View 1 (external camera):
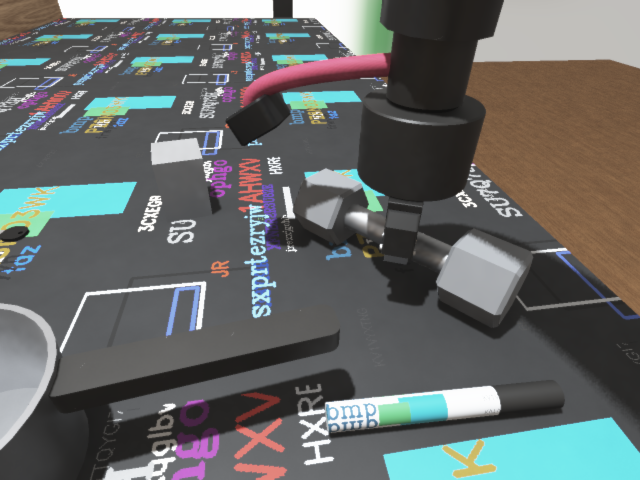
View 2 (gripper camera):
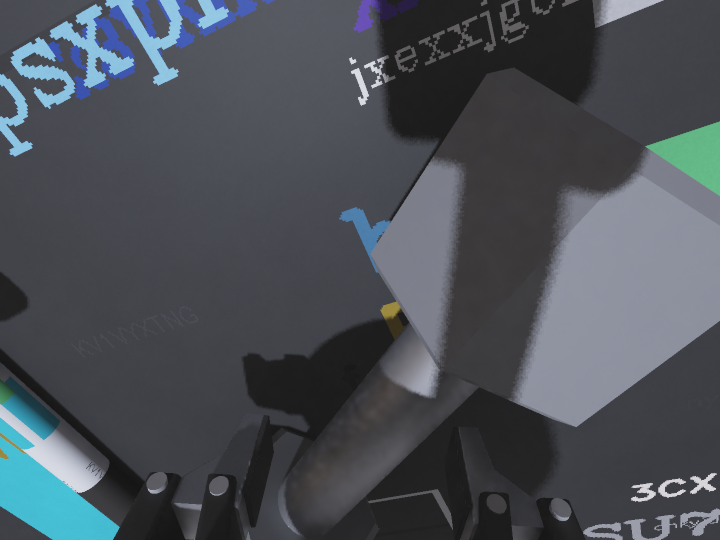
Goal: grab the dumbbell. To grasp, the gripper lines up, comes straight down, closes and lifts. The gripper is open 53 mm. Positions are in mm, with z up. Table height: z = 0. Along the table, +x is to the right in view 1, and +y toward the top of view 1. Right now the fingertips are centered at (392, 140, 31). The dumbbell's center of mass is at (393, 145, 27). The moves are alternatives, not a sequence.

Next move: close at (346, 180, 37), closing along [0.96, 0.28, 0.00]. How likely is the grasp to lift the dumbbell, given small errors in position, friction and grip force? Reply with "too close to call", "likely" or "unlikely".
unlikely

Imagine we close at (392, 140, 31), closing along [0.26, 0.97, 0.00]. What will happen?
It slips out of the fingers as they lift.
